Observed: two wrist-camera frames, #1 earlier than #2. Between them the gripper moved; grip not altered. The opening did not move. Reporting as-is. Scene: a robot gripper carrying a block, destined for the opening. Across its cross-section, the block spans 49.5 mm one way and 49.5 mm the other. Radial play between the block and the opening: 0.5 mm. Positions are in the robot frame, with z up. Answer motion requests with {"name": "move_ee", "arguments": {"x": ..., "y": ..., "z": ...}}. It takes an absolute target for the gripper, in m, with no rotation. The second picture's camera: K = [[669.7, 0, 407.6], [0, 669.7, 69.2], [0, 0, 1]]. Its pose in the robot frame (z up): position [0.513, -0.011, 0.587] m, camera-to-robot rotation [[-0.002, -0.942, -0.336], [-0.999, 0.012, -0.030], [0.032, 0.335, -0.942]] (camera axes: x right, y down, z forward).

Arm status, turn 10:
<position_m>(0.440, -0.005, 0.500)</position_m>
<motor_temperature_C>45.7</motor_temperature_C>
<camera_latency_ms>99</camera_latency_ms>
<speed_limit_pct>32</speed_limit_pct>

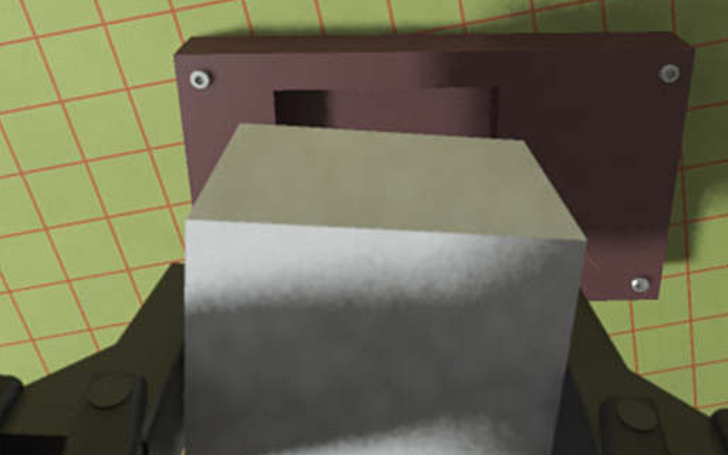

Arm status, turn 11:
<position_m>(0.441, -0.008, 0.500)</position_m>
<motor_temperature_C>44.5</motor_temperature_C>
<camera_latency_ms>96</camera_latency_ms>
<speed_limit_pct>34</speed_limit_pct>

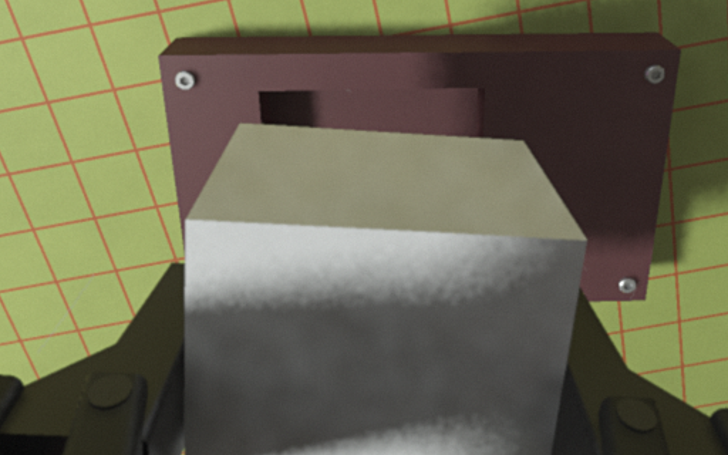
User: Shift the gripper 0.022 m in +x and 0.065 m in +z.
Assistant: {"name": "move_ee", "arguments": {"x": 0.463, "y": -0.008, "z": 0.565}}

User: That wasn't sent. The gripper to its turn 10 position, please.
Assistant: {"name": "move_ee", "arguments": {"x": 0.440, "y": -0.005, "z": 0.500}}
